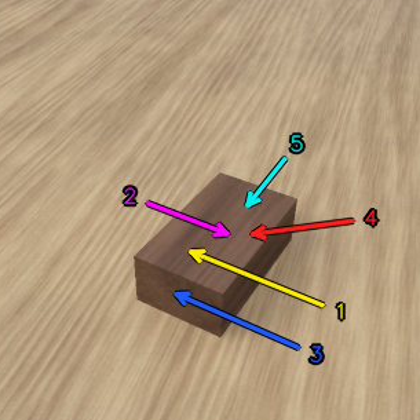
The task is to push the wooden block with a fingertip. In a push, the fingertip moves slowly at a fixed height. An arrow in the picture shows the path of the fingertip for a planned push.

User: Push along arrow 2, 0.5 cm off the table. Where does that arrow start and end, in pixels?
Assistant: From (148, 203) to (227, 233)

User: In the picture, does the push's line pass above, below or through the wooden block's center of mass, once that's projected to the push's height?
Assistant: Above it

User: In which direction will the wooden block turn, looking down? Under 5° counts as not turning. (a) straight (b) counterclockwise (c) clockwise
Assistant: c
